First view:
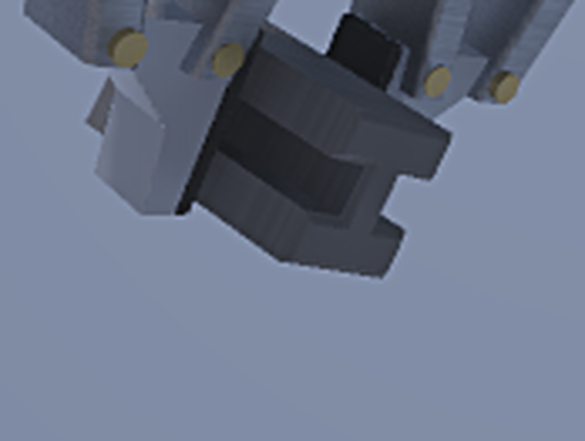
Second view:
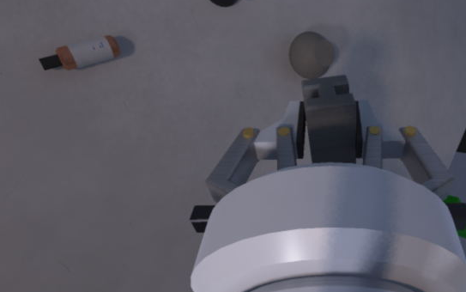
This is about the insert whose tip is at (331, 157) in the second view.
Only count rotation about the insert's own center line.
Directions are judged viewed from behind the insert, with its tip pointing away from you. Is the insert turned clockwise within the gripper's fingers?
No
